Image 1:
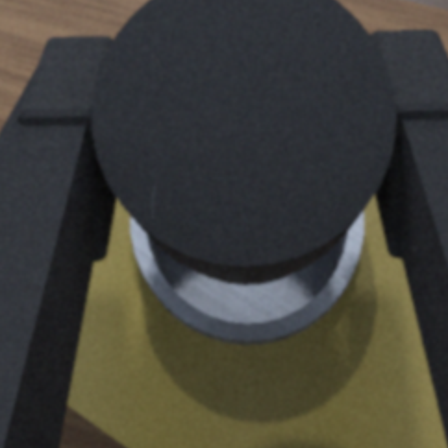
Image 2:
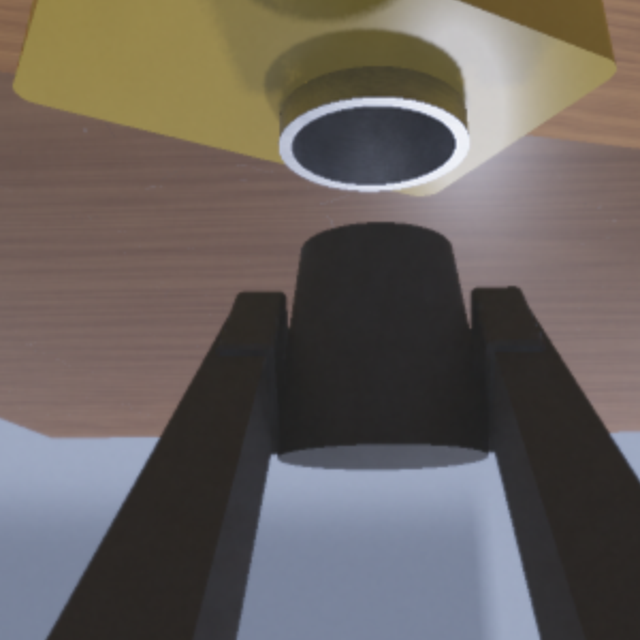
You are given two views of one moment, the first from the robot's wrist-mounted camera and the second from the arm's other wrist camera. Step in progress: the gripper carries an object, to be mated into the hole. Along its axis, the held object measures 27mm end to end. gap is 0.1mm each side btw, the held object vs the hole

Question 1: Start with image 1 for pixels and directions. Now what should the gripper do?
It's lined up and straight, so push it straight in.
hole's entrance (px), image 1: [246, 213]
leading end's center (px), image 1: [245, 181]
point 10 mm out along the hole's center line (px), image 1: [245, 195]
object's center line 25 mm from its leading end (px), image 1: [242, 114]
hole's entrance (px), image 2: [373, 149]
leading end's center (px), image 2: [376, 251]
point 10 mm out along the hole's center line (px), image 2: [375, 210]
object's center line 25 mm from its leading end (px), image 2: [381, 440]
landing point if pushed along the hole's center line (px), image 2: [373, 149]
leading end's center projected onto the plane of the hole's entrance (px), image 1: [246, 212]

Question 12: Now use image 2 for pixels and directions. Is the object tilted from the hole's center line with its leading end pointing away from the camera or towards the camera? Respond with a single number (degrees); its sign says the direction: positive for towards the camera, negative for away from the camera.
0.1
